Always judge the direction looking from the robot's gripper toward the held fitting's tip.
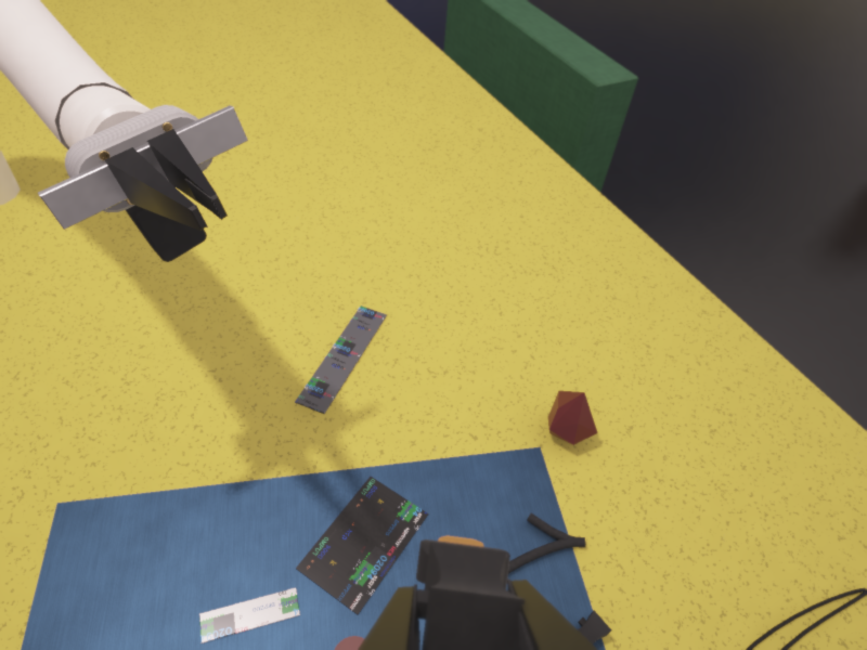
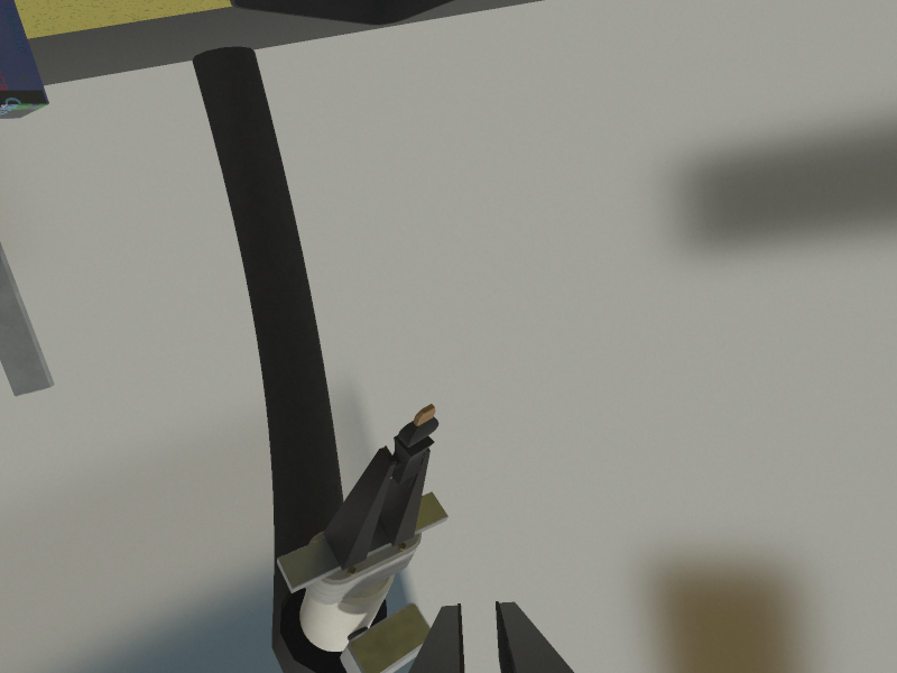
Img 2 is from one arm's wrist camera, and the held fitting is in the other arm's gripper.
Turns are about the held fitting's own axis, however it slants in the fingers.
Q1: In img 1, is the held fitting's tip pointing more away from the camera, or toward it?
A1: away
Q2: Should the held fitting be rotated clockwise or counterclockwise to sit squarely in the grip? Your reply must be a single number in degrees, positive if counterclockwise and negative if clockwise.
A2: 10.6
